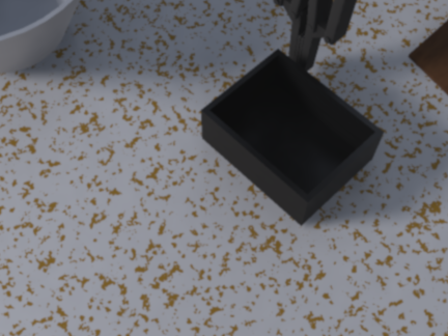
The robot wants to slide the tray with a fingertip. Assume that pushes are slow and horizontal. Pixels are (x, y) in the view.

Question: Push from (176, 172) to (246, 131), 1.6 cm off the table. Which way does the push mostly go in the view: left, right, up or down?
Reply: right

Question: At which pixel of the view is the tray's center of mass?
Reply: (288, 138)

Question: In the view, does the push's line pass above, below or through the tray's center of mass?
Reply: Above it

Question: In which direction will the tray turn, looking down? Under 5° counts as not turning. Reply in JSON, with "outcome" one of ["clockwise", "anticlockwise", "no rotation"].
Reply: {"outcome": "clockwise"}
